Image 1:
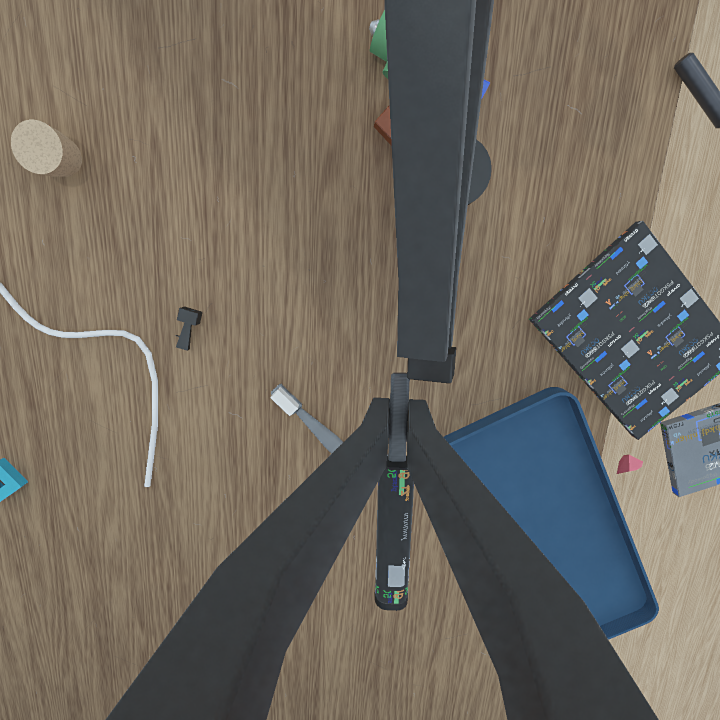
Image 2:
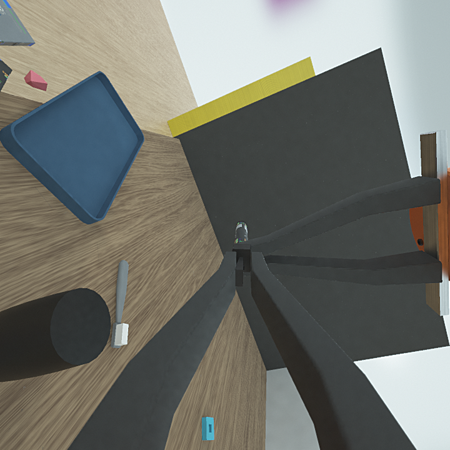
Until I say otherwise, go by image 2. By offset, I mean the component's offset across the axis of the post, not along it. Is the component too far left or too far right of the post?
right

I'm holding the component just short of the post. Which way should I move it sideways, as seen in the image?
Left.

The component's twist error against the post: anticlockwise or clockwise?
The twist error is clockwise.

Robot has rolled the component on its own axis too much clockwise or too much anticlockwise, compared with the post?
clockwise

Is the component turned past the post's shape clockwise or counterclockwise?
clockwise

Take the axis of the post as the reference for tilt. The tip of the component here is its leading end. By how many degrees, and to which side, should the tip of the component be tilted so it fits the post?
2.8° to the left

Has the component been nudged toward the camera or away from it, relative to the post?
Toward it

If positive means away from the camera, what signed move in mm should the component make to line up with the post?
+10.7 mm

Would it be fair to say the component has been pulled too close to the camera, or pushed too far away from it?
pulled
